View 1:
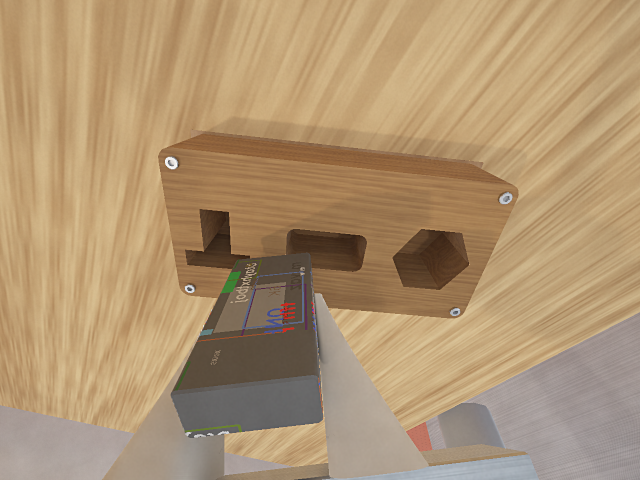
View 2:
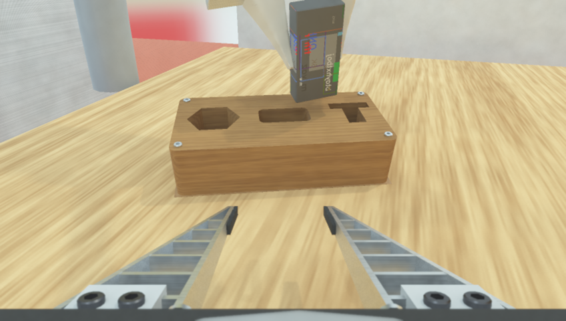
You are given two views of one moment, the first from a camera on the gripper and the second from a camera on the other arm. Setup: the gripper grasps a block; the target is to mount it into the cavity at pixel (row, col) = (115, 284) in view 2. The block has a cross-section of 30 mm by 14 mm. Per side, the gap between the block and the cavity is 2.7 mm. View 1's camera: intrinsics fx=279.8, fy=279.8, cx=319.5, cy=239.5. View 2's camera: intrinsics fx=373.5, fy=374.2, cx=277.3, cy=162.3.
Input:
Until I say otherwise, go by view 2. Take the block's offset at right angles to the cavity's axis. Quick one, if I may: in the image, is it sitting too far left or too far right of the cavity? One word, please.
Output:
right
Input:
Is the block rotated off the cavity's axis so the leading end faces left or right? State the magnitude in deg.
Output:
Right, 2 degrees
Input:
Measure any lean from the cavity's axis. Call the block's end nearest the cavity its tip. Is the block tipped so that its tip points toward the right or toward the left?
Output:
Its tip points toward the right.
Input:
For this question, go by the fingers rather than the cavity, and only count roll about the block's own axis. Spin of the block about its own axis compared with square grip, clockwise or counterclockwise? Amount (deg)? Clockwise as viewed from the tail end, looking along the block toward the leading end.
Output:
0 degrees
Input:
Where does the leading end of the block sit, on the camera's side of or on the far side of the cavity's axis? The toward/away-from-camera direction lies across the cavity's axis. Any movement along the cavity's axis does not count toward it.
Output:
Far side
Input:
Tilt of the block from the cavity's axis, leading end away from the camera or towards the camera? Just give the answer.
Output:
Away
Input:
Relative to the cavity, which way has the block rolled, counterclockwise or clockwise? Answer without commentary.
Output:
Counterclockwise
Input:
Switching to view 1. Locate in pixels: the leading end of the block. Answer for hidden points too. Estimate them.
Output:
(275, 270)
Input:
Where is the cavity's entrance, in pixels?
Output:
(325, 251)
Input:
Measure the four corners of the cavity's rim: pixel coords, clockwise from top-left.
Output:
(287, 228), (368, 236), (360, 272), (285, 265)
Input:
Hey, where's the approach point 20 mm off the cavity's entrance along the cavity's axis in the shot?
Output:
(326, 277)
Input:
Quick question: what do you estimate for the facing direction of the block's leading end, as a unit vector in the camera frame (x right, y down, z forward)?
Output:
[-0.06, -0.37, 0.93]
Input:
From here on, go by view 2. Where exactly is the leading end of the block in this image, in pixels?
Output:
(313, 94)
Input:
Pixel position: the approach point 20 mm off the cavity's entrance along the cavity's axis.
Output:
(284, 88)
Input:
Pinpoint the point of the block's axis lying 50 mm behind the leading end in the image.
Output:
(316, 22)
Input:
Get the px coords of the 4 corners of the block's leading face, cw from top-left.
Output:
(290, 93), (329, 85), (336, 95), (296, 103)
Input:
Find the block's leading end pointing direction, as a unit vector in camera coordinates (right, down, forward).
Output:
[0.03, 0.73, 0.68]
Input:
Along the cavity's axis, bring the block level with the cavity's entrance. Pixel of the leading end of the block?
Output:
(312, 111)
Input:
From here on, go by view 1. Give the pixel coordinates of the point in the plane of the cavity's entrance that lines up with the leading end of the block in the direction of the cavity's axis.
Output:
(279, 254)
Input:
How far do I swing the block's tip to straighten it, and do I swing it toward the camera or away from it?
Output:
7°, toward the camera
